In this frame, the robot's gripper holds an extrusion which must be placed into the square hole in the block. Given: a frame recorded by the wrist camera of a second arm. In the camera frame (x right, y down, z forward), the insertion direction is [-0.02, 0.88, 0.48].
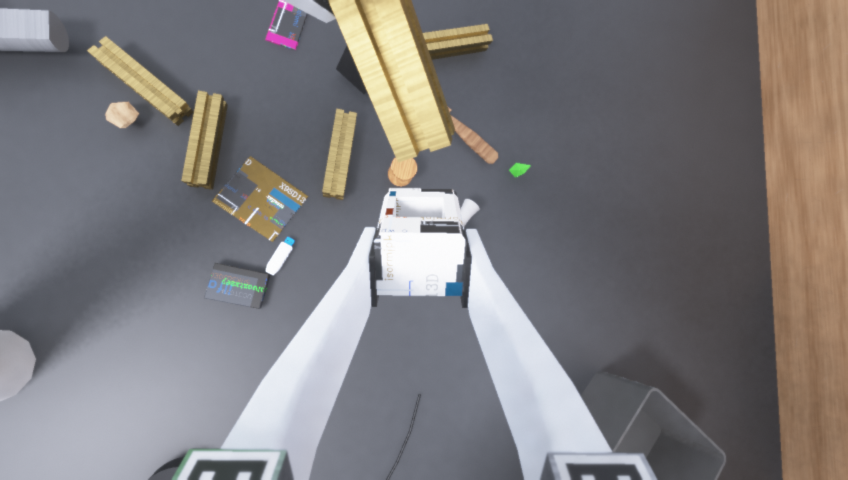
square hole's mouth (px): [419, 206]
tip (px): [427, 145]
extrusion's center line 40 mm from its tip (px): [384, 30]
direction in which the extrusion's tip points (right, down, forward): [0.36, 0.82, 0.45]
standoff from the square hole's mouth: 25.2 mm
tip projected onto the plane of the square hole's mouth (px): [426, 207]
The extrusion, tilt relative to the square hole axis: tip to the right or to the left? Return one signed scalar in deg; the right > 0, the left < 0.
22
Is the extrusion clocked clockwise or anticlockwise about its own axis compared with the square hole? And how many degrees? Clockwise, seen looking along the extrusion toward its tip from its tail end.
clockwise, 9°
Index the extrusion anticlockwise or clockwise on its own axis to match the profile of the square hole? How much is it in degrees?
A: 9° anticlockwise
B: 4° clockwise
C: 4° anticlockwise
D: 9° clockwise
A
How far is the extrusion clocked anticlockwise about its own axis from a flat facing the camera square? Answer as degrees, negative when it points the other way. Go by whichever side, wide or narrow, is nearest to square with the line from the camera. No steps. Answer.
-14
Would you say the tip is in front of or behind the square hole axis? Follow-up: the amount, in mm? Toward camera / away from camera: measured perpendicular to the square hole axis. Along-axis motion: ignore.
in front, 0.3 mm
